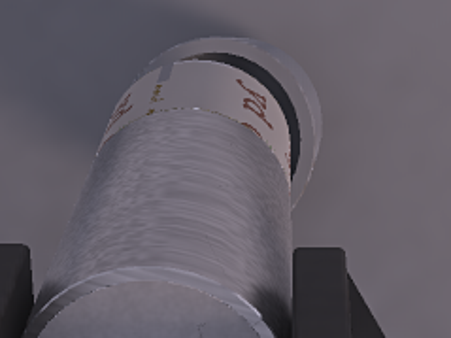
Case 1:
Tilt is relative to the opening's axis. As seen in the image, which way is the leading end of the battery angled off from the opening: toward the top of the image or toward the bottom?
top
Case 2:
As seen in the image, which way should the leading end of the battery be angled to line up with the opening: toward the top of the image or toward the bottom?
bottom
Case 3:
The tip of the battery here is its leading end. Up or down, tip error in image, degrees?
Up 21°
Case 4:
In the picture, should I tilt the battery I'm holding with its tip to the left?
No
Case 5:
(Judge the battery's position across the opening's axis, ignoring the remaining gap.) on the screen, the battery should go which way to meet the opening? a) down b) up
a
